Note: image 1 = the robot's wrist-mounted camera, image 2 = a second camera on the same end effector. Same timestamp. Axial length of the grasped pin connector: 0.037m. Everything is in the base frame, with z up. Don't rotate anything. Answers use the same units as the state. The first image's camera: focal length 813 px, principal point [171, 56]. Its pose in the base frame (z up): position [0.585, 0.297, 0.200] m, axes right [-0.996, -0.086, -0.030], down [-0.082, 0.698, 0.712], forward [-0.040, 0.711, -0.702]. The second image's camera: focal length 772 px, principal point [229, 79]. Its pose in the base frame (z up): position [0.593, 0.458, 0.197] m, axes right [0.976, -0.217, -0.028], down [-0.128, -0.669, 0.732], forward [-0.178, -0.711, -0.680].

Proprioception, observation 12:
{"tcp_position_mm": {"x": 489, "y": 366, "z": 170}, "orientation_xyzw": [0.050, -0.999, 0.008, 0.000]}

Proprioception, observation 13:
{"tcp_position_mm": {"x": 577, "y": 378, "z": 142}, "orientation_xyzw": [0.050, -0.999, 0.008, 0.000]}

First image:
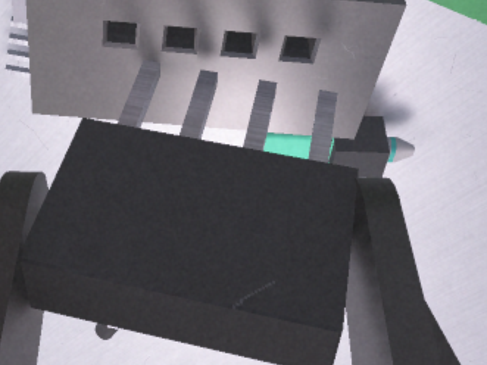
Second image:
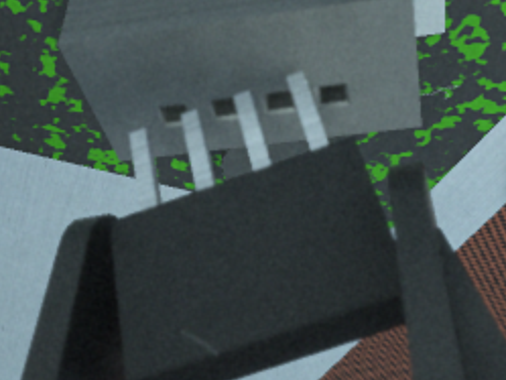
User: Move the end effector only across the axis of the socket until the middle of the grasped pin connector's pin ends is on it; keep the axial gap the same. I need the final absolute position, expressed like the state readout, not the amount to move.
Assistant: {"x": 581, "y": 374, "z": 142}
